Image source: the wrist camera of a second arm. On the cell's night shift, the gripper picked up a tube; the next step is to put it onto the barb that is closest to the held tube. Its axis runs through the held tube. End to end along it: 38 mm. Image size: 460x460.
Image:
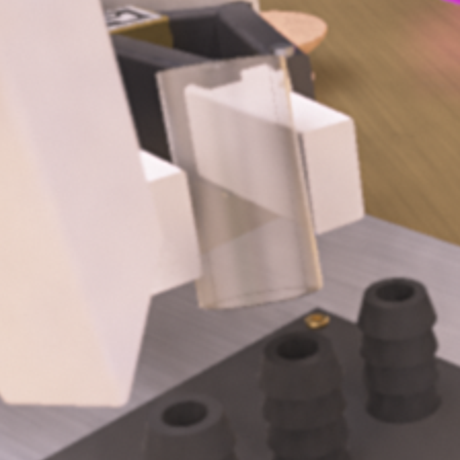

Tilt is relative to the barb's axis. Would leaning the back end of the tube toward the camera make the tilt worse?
No

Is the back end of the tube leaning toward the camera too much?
No

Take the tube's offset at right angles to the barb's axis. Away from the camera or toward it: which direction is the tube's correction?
Toward the camera.

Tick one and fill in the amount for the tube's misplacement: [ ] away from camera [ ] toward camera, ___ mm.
Away from camera, 3.0 mm

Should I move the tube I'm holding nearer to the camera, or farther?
I should move it nearer.

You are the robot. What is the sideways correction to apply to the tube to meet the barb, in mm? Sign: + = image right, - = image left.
+4.8 mm

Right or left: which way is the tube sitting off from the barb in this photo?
left

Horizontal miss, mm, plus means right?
-4.8 mm

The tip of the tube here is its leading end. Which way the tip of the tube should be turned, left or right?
It should be turned to the left.

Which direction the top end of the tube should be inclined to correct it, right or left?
It should be inclined to the right.

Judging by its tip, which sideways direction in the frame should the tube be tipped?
Left
